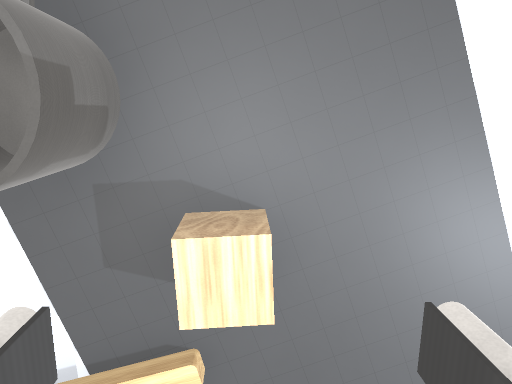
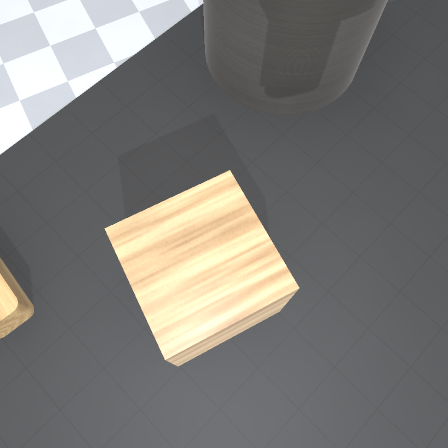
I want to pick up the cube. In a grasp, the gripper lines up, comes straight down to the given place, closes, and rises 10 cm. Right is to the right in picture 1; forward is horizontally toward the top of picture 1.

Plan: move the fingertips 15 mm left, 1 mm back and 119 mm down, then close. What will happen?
It's held firmly, and lifts cleanly.

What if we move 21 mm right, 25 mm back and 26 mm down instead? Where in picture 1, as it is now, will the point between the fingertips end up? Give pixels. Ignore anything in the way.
[302, 358]

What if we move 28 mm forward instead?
[239, 239]

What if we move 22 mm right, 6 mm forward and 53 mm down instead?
[295, 246]

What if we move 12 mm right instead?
[287, 338]
